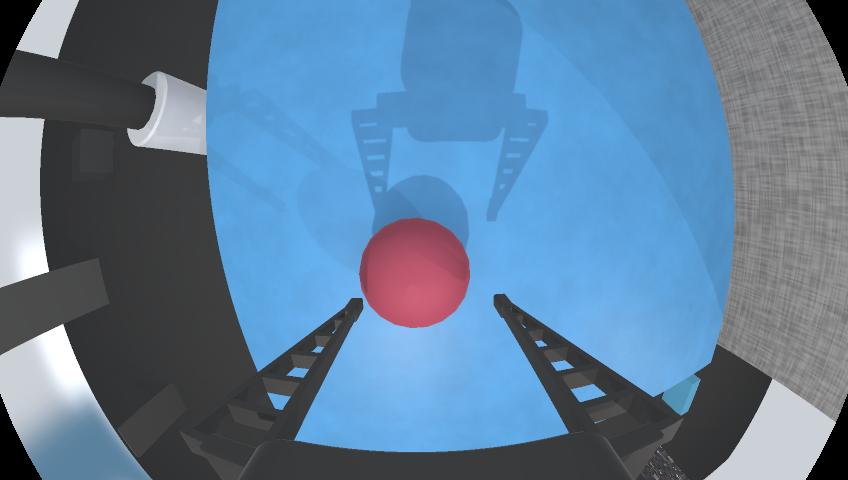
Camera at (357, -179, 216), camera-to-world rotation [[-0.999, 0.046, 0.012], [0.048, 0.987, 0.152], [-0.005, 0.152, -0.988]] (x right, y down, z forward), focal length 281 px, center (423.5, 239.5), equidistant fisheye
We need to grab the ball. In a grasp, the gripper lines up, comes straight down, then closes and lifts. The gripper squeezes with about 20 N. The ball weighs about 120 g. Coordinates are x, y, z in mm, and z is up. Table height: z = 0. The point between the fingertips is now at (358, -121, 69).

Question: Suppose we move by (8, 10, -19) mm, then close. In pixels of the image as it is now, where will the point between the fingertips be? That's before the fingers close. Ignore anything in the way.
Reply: (416, 306)

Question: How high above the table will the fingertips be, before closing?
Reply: 50 mm

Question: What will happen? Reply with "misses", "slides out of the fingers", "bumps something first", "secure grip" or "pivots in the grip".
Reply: slides out of the fingers

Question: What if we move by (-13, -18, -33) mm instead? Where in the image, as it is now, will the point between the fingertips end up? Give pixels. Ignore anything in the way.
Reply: (446, 257)

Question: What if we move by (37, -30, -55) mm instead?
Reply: (376, 239)
